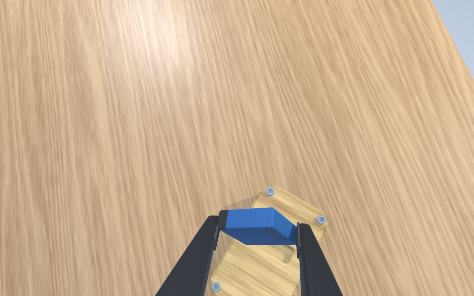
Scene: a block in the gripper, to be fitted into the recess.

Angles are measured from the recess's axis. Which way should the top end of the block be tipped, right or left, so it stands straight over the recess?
It should be tipped right.
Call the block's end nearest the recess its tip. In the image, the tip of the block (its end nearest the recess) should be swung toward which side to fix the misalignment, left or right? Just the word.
left
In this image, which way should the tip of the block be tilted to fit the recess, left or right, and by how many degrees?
Left, 28 degrees
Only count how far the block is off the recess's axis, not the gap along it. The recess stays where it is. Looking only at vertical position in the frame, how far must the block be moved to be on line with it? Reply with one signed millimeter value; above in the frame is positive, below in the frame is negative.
+0.9 mm
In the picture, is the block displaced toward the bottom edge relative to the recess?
Yes
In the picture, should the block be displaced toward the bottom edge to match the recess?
No
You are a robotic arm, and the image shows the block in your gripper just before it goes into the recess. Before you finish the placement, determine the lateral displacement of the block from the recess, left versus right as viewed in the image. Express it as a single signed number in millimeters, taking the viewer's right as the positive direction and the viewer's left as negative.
-1.9 mm
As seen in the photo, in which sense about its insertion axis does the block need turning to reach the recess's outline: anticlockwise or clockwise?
clockwise
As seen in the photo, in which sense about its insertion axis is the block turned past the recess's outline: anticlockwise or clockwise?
anticlockwise
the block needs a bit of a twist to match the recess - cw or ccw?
cw
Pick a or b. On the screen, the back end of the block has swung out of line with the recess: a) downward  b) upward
b
